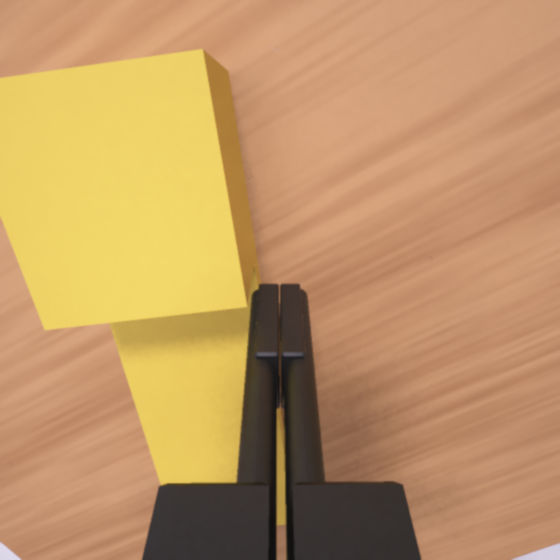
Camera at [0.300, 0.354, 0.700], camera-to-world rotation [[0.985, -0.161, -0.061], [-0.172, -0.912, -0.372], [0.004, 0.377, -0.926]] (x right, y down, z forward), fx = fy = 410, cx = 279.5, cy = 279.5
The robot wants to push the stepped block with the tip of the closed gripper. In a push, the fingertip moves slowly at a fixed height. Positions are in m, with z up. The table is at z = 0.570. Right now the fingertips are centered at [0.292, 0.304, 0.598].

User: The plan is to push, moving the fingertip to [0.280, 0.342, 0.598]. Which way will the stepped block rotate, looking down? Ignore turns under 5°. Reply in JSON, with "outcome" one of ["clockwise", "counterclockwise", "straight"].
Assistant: {"outcome": "counterclockwise"}

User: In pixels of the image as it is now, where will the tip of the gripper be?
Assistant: [204, 183]

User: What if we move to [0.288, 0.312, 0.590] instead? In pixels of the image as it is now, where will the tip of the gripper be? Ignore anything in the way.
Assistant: [262, 275]

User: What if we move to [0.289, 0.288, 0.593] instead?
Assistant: [280, 351]
